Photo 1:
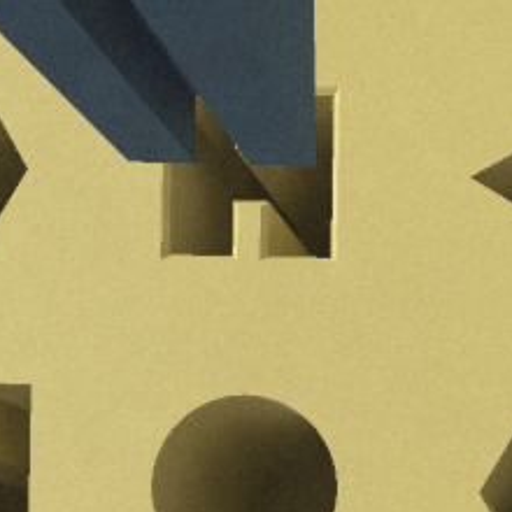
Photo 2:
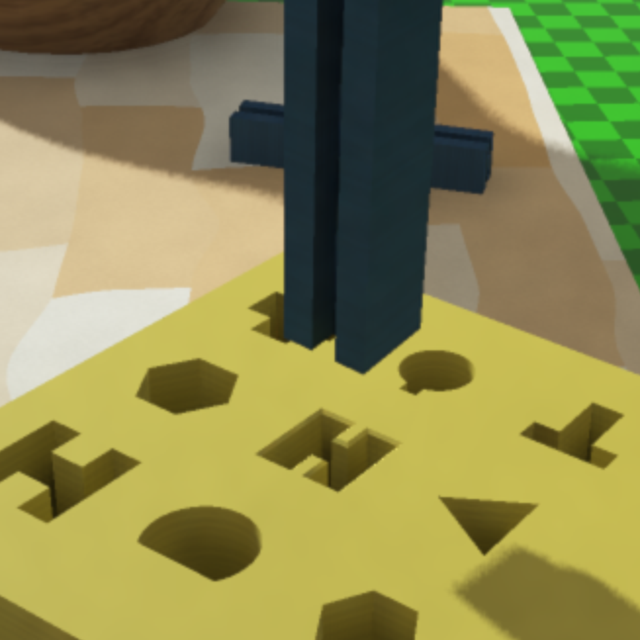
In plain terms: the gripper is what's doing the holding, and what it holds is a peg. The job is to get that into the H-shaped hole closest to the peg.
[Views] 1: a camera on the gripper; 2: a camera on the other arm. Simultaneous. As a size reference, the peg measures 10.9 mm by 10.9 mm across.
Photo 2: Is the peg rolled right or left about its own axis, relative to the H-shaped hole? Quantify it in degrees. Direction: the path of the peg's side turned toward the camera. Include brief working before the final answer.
Across its tip, its midline runs from (314, 317) to (392, 353)
Matched to the H-shaped hole, that would run from (314, 316) to (392, 353)
So it's rolled about 1° right
Final answer: 1° right
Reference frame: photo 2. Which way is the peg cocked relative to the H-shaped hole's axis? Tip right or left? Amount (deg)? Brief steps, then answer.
Tip at (352, 334)
30 mm back along its center line: (361, 95)
If it were straight, that would be at (357, 82)
The difference has a component of 3.9 px right
At about 9.98 px/mm, that's 3.9 / 9.98 = 0.4 mm
Its back end leans asin(0.4 / 30) = 1° that way, so its tip points left
Final answer: 1° left
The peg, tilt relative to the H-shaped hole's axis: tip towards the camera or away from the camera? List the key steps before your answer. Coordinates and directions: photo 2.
If it were straight, the peg would be seen about 59° from end-on
It's seen about 53° from end-on
Its back end leans 59 - 53 = 6° towards the camera, so its tip points away from the camera
Final answer: away
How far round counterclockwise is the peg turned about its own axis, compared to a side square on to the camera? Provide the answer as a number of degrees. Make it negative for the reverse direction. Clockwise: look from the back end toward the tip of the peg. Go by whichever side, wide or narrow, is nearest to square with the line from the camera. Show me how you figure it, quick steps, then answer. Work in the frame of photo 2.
Across its tip, its midline runs from (314, 317) to (392, 353)
Square to the camera, that would run from (303, 333) to (401, 336)
So it's rolled about 35° clockwise
Final answer: -35
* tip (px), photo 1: (222, 70)
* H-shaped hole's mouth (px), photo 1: (250, 173)
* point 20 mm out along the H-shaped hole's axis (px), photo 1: (150, 44)
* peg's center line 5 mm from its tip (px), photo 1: (201, 38)
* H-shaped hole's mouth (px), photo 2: (329, 448)
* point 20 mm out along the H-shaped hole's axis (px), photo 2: (331, 301)
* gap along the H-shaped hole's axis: 16.9 mm
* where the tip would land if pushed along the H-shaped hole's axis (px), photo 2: (350, 458)
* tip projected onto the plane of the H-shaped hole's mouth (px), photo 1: (294, 175)
